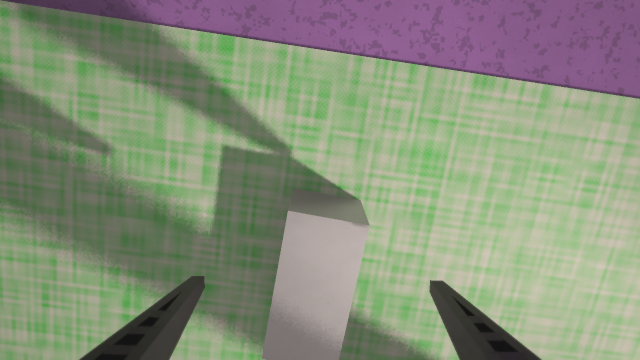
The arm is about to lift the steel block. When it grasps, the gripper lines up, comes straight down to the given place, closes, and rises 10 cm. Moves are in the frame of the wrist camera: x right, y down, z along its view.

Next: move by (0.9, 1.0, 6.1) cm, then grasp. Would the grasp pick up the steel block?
Yes

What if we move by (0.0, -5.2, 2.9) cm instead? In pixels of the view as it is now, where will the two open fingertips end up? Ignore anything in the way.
(223, 149) and (411, 152)

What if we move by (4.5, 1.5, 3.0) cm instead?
(323, 297) and (510, 300)

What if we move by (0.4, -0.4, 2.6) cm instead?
(231, 256) and (422, 260)

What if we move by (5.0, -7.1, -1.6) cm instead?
(340, 81) and (593, 86)

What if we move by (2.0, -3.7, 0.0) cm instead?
(259, 182) and (484, 186)

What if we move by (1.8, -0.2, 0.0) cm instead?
(252, 275) and (478, 279)

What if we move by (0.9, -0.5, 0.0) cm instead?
(228, 269) and (453, 273)

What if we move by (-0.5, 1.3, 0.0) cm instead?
(190, 317) and (415, 321)
